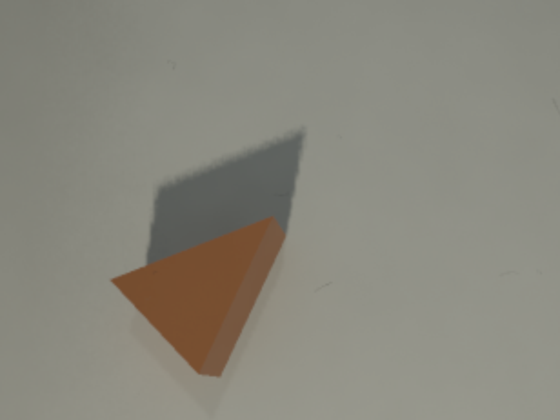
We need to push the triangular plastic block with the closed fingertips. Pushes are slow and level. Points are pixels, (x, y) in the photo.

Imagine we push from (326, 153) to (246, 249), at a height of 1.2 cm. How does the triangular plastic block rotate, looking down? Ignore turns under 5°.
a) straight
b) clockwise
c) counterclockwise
b
